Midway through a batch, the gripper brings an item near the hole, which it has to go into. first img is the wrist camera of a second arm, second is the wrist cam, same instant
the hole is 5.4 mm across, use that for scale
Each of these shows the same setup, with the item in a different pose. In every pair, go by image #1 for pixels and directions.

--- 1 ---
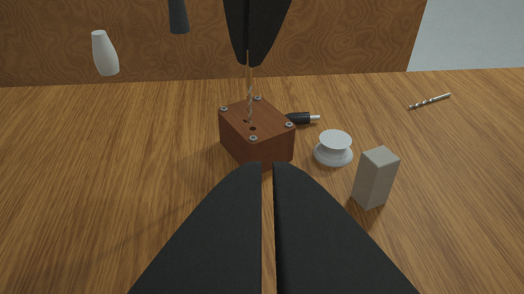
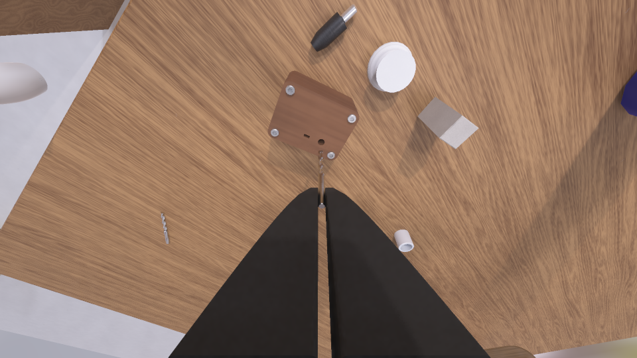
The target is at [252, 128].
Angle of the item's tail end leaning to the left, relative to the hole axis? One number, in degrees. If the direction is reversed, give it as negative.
0
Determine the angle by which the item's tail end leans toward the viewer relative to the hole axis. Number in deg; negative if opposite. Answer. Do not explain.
0
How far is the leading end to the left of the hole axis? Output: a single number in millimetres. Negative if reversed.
2.4
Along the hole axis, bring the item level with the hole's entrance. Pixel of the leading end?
[249, 130]

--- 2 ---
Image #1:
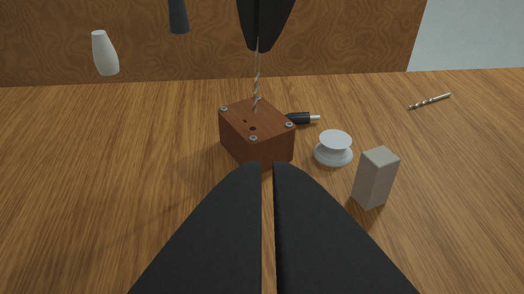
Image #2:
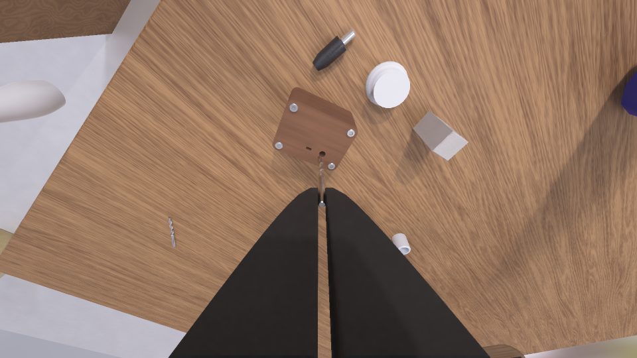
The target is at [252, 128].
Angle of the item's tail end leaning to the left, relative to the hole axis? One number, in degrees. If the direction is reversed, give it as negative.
-3
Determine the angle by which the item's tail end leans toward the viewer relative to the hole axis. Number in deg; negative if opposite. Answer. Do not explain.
-4
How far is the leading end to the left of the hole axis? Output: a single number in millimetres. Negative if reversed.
-1.3
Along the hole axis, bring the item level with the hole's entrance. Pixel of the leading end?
[254, 124]

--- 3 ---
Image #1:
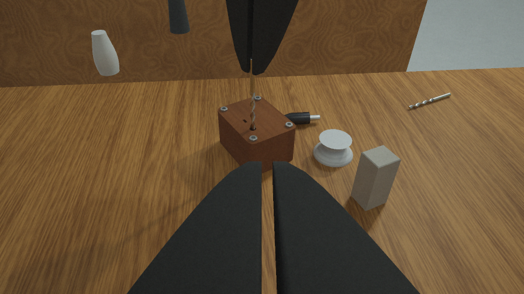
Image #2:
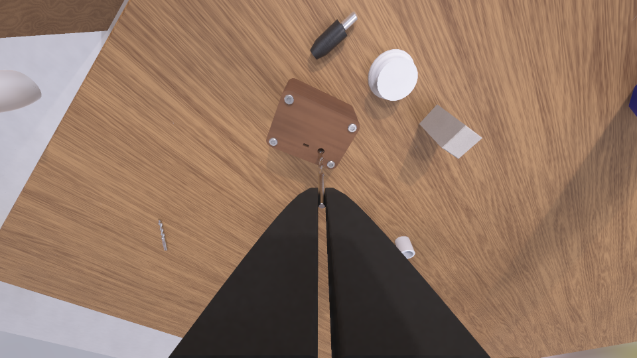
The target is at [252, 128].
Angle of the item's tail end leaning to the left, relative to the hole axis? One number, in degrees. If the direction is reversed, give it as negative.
0
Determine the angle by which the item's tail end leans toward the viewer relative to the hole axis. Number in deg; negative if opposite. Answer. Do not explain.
0
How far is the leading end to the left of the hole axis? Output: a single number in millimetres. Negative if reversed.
0.0
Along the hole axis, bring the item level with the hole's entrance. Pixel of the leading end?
[252, 128]

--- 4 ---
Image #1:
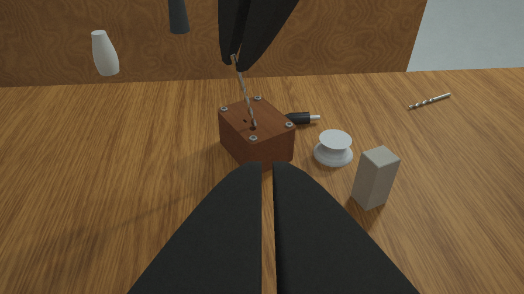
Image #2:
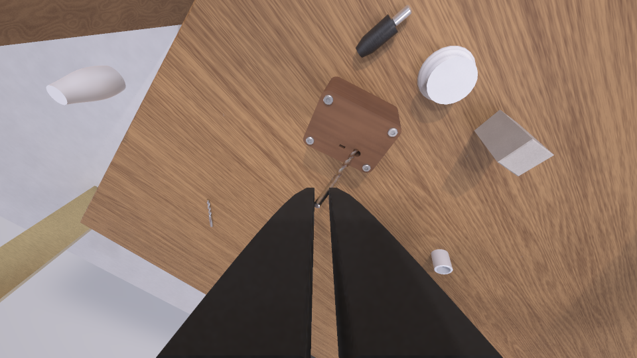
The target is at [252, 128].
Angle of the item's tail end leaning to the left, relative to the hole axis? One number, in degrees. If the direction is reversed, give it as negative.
15
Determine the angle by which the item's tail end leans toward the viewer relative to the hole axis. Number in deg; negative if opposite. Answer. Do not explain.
-7
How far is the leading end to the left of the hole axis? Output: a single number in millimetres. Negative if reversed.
-1.4
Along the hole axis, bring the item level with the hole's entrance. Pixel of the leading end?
[254, 126]

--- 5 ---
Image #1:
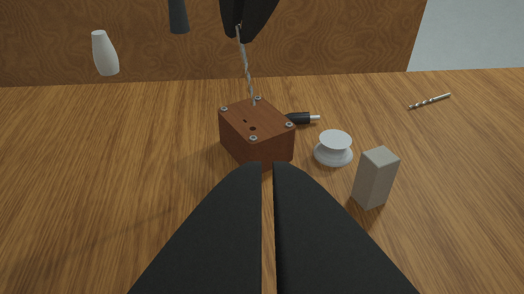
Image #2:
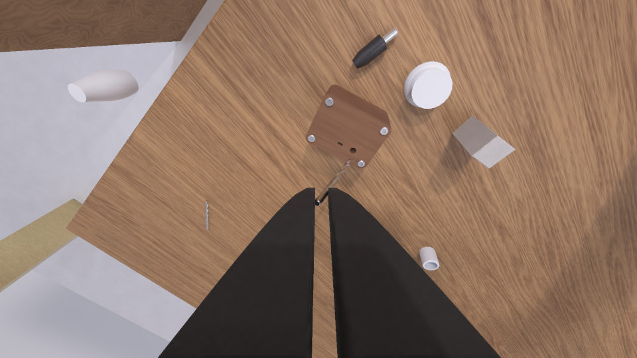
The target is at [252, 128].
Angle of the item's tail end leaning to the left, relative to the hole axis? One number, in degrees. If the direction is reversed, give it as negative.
11
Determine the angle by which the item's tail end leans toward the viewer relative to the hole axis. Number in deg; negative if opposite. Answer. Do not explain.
-11
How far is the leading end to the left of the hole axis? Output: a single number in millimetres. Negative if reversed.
-0.6
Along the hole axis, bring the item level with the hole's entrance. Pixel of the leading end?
[253, 126]
